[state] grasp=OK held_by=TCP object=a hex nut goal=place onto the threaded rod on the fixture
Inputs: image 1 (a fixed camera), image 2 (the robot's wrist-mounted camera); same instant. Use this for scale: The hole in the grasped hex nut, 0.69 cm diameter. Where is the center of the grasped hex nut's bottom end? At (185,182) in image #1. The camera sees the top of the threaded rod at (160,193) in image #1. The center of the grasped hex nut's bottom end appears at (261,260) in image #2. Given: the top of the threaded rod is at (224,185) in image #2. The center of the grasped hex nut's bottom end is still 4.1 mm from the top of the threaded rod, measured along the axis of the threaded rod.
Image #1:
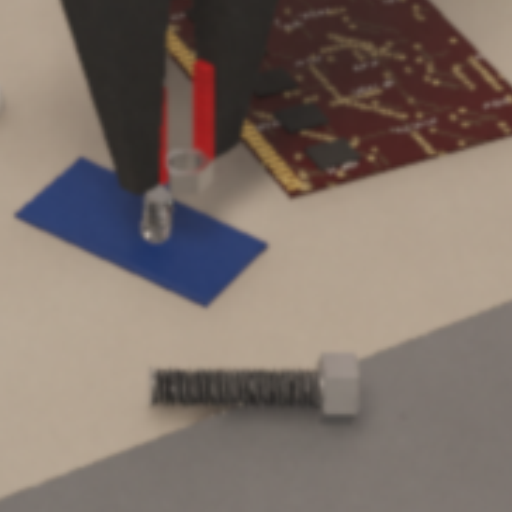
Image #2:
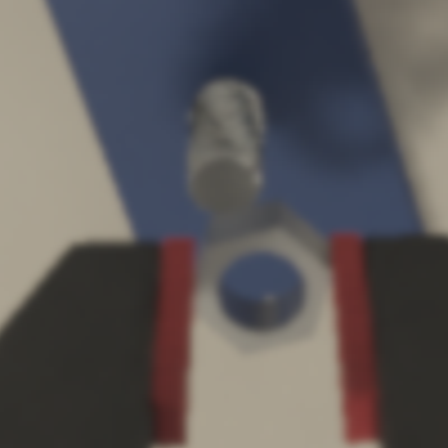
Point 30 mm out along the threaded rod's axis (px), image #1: (172,78)
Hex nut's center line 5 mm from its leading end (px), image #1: (185,162)
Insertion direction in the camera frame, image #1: [-0.14, 0.83, 0.54]
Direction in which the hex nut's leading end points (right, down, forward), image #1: [-0.04, 0.89, 0.45]
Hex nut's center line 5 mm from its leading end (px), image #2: (261,291)
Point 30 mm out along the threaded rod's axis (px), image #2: (216,446)
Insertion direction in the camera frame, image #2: [-0.02, -0.40, 0.91]
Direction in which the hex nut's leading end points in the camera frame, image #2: [-0.03, -0.27, 0.96]
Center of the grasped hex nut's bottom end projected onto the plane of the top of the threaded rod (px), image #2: (261,229)
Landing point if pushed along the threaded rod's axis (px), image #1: (183,198)
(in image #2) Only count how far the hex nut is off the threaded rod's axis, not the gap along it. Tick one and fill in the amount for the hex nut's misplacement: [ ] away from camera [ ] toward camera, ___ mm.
Away from camera, 4.1 mm
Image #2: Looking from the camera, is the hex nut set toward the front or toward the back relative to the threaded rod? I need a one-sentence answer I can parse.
It is set toward the back.
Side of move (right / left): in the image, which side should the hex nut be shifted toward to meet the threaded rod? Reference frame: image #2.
Left
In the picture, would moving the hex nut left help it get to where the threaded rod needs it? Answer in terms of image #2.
Yes
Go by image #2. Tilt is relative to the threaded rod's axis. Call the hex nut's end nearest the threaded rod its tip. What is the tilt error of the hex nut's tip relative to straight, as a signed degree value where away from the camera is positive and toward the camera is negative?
+8.3°
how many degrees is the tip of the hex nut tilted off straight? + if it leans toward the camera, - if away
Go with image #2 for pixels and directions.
-8.3°
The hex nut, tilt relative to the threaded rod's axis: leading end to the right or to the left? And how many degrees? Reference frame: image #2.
0.3 degrees left
